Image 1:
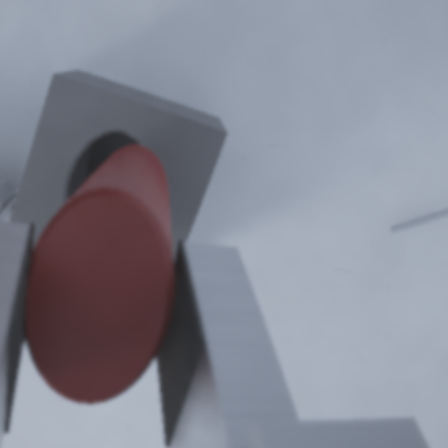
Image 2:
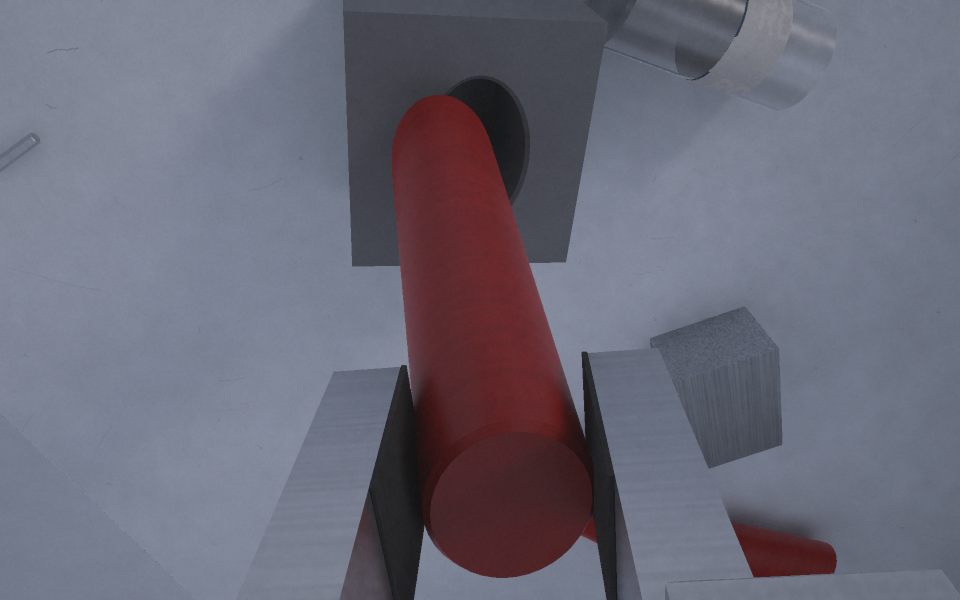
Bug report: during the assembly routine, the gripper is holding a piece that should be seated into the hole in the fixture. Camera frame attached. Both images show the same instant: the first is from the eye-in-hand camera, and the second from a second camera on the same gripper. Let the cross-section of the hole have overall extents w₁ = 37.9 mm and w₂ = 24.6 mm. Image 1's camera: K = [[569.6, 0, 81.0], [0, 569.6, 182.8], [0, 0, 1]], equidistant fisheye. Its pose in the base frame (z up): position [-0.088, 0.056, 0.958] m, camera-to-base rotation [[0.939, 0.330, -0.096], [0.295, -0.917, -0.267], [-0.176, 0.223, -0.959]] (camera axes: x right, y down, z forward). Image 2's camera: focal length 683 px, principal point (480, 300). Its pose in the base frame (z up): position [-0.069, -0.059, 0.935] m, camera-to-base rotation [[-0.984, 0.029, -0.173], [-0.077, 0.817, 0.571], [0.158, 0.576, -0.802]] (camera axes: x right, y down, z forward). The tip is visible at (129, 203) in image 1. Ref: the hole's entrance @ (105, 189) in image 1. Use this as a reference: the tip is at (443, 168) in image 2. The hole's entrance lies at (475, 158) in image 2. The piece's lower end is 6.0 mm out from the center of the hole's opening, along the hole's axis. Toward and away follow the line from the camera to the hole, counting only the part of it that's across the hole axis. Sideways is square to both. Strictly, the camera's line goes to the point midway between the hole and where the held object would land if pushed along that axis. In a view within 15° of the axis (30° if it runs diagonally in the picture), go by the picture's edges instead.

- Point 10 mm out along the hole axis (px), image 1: (101, 197)
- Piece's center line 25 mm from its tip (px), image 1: (123, 220)
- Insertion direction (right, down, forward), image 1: [0.18, -0.22, 0.96]
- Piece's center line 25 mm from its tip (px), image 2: (455, 230)
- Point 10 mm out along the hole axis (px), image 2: (482, 176)
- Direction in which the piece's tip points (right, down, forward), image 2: [-0.14, -0.65, 0.75]
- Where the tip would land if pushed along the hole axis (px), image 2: (440, 157)
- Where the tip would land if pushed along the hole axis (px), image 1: (131, 199)
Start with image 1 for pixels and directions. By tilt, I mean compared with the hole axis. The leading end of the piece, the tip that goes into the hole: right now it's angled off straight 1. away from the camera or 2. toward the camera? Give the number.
1
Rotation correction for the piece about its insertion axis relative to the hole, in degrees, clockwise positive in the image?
+10
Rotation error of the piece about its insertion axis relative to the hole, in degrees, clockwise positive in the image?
-10
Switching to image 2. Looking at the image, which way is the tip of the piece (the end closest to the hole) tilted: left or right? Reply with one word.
right
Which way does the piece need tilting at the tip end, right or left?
Left
